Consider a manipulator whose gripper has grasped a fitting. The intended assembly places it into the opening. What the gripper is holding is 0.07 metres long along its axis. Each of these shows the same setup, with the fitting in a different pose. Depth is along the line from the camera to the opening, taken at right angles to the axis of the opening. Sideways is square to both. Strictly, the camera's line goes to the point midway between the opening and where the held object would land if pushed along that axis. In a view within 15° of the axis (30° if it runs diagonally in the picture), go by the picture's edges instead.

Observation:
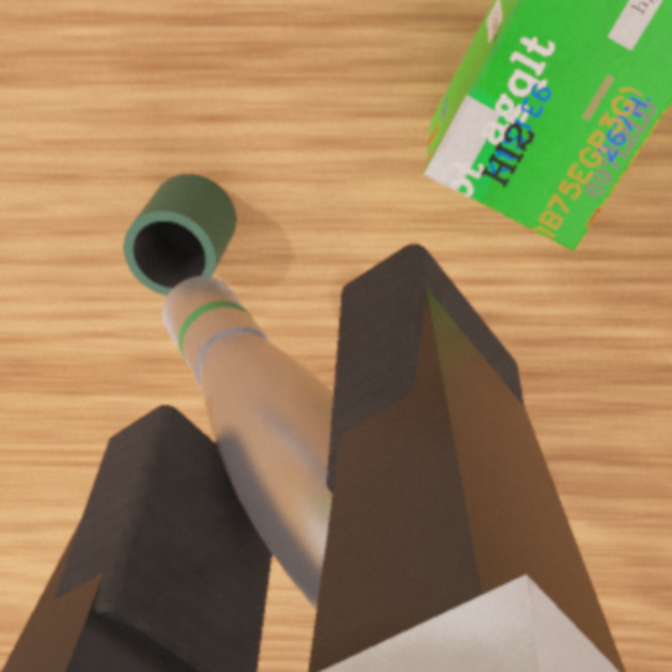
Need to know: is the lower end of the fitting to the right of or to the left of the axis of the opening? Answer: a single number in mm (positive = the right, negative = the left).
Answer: 7.0
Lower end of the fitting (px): [199, 310]
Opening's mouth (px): [169, 255]
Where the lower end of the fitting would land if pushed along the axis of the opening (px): [220, 266]
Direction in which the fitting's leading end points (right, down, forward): [-0.44, -0.51, 0.74]

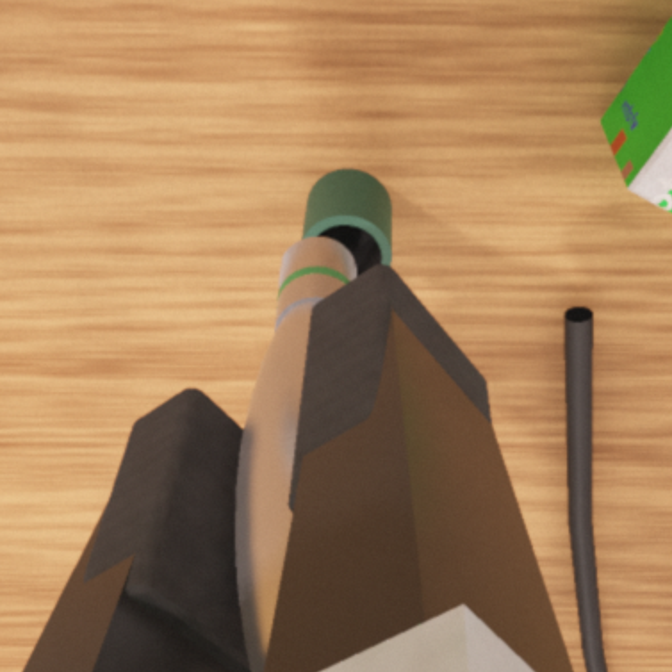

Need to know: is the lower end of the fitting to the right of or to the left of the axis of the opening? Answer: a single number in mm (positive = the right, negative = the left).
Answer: -3.6
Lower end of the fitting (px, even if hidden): [318, 269]
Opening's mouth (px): [345, 257]
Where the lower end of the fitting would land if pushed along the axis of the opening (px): [322, 229]
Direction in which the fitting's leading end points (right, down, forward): [-0.07, -0.62, 0.78]

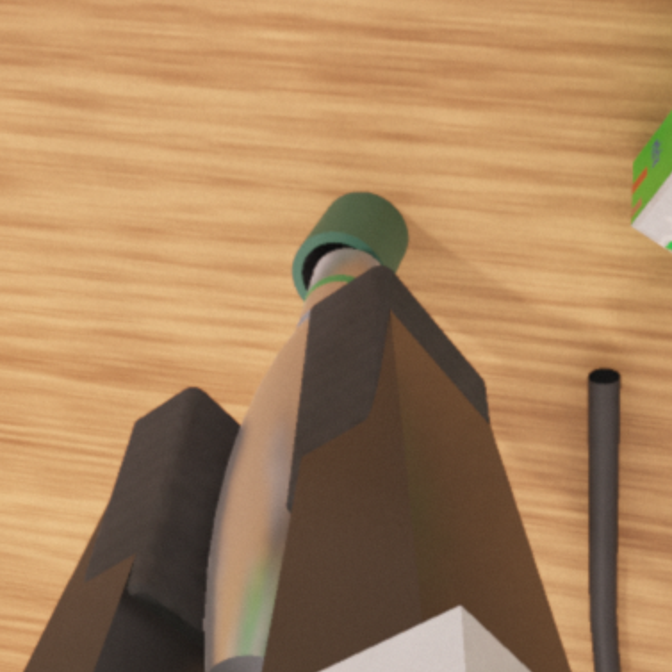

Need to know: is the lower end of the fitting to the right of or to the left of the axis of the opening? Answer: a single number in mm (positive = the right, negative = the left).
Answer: 1.6
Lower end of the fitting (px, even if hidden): [350, 282]
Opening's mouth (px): [338, 278]
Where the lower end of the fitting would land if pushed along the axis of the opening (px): [354, 275]
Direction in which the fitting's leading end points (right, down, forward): [0.05, -0.57, 0.82]

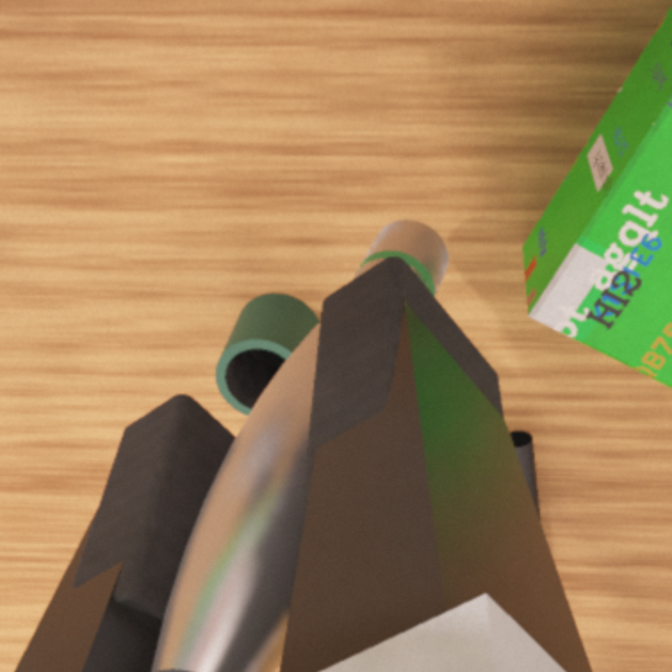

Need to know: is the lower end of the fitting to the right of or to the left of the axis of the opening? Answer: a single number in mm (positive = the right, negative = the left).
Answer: 15.0
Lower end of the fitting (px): [411, 253]
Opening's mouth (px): [261, 380]
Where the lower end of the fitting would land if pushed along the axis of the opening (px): [412, 249]
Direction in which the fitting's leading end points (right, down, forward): [0.24, -0.63, 0.74]

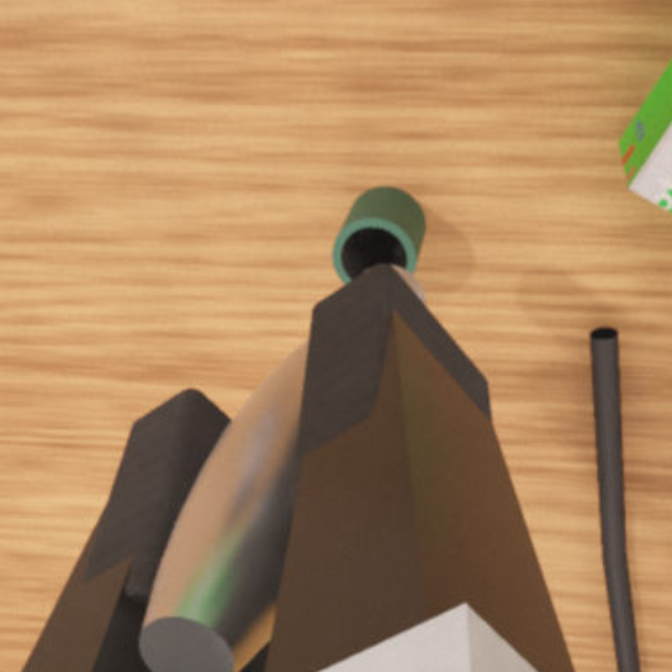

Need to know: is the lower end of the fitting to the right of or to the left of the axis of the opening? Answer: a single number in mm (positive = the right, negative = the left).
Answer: 4.0
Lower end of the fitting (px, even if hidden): [389, 299]
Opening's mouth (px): [373, 259]
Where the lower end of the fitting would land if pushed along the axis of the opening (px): [409, 236]
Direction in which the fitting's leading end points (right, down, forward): [0.19, -0.50, 0.85]

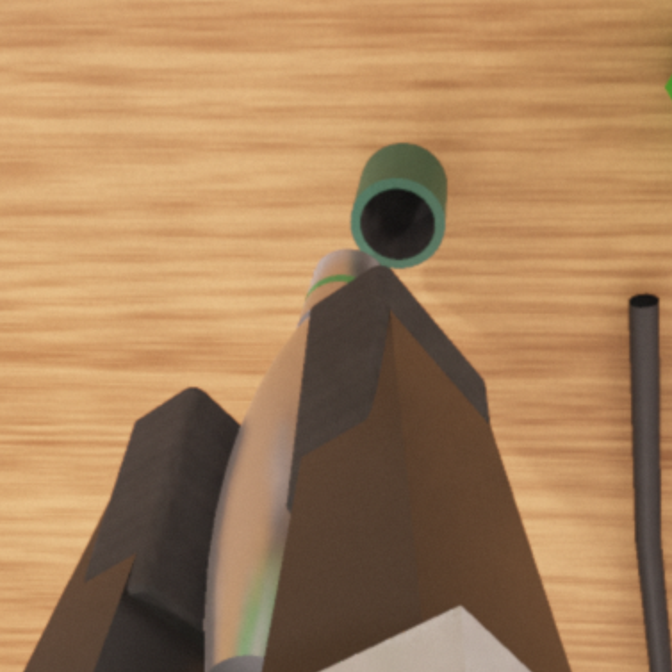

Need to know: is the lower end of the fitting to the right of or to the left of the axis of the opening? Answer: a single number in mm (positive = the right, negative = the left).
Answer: -4.8
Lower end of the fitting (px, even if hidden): [350, 282]
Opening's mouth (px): [397, 224]
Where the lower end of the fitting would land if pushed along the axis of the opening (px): [357, 252]
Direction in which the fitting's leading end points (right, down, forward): [0.05, -0.57, 0.82]

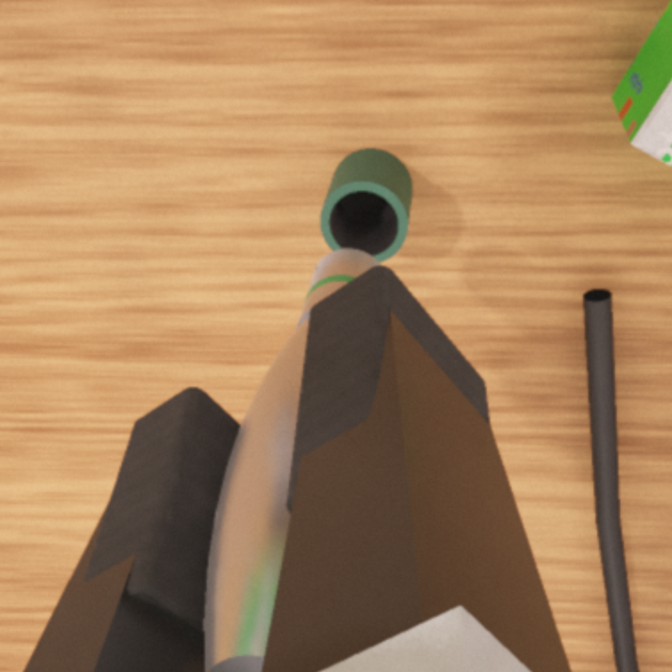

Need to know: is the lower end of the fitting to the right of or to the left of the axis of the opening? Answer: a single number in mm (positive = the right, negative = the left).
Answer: 0.0
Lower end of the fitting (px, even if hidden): [350, 282]
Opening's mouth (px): [363, 224]
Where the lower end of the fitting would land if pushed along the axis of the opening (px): [363, 224]
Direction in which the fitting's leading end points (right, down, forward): [0.05, -0.57, 0.82]

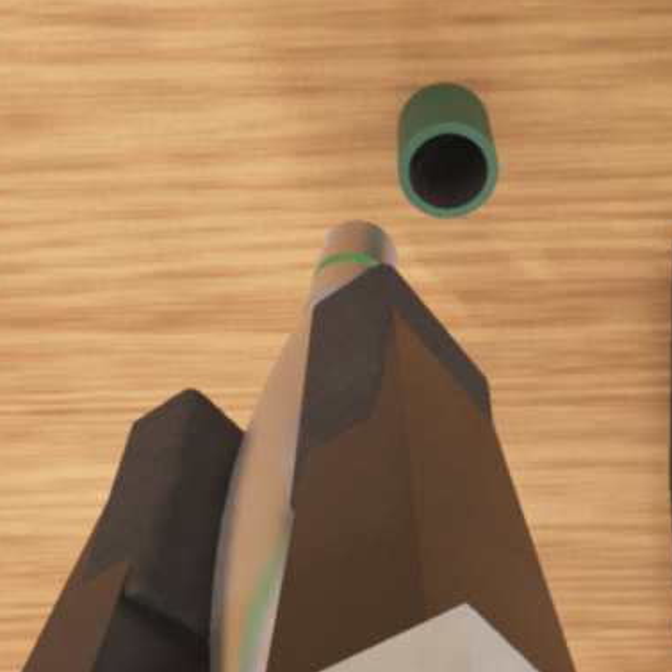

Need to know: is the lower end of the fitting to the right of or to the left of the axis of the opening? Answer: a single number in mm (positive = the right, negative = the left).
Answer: -11.9
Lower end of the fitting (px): [359, 253]
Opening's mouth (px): [448, 172]
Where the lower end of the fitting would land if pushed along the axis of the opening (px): [361, 228]
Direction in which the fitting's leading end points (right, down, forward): [0.07, -0.66, 0.75]
